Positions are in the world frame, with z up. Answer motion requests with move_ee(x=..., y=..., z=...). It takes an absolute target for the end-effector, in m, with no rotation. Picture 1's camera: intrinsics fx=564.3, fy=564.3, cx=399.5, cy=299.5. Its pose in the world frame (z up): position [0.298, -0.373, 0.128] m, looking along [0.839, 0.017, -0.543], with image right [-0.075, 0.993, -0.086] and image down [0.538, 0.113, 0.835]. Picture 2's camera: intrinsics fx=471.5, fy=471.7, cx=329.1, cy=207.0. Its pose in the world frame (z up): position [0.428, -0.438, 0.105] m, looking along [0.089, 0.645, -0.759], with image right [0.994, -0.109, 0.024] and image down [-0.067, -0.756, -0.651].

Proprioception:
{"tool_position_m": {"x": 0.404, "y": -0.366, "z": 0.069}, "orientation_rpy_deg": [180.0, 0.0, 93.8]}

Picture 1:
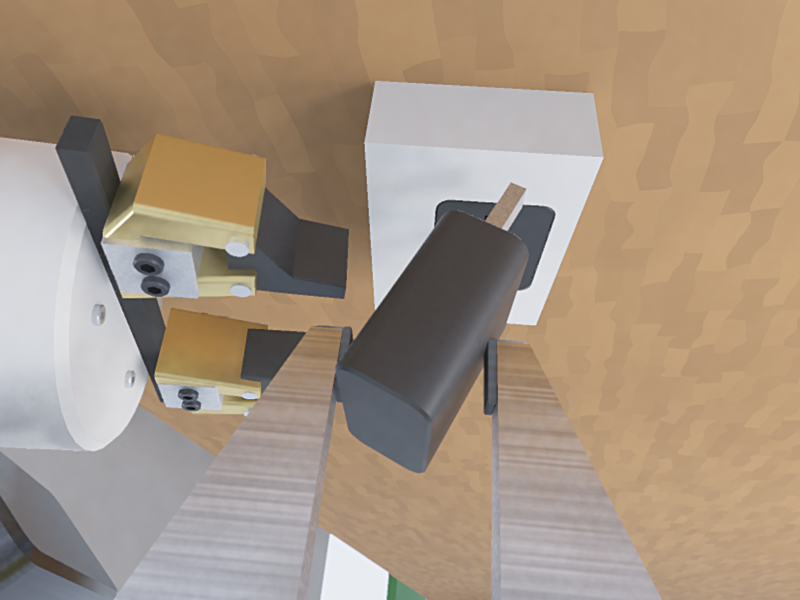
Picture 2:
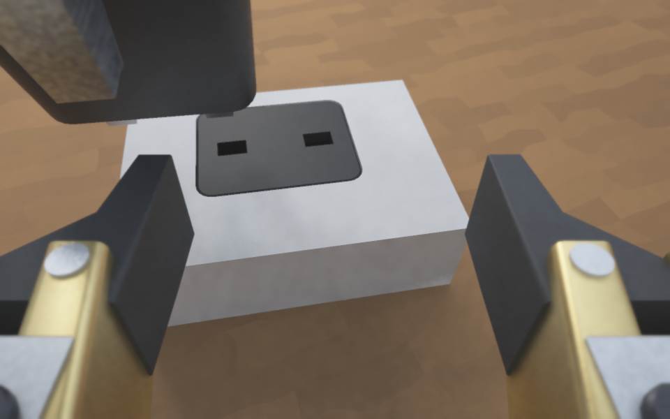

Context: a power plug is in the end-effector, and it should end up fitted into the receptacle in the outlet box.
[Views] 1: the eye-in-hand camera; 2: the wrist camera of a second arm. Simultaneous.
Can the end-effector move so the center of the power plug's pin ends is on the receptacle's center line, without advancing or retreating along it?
move_ee(x=0.428, y=-0.367, z=0.069)
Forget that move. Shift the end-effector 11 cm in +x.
move_ee(x=0.514, y=-0.366, z=0.069)
